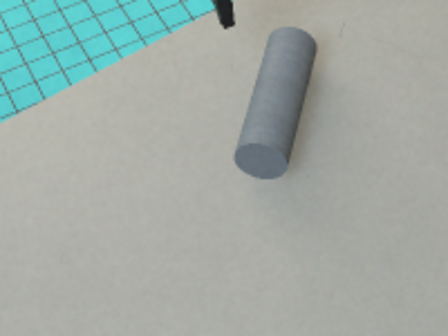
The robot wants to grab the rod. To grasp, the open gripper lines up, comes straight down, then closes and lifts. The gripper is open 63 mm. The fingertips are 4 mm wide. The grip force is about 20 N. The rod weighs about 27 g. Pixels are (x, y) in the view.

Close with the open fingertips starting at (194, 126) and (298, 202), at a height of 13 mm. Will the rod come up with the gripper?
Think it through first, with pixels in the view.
Way in: clear.
The fingers overlap it by 7 mm from their tips.
They only catch its edge, so the first finger pushes it aside.
Answer: No.
